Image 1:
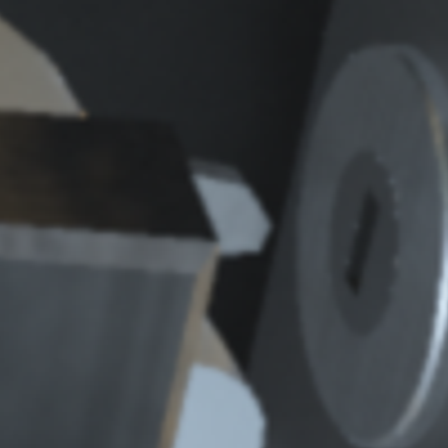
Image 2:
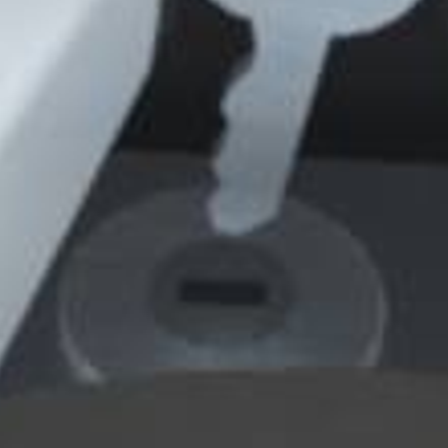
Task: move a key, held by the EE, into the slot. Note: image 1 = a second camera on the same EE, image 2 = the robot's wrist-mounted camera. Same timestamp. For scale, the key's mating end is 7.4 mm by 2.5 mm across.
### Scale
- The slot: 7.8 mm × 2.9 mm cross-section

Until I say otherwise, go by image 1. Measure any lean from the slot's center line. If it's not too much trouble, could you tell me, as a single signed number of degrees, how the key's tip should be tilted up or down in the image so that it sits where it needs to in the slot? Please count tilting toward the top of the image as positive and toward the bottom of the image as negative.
+7.2°

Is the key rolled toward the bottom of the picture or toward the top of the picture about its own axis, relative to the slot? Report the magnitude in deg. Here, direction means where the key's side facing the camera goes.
1.6° down

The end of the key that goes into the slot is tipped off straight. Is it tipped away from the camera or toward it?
away

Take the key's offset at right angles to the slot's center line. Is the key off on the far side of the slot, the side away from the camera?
Yes

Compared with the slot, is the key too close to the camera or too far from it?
Too far
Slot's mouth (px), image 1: [362, 242]
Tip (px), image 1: [259, 227]
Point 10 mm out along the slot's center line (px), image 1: [225, 231]
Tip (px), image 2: [226, 222]
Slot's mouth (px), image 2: [222, 292]
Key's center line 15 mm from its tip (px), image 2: [264, 91]
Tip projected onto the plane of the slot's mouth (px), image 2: [223, 286]
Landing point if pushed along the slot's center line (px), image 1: [359, 235]
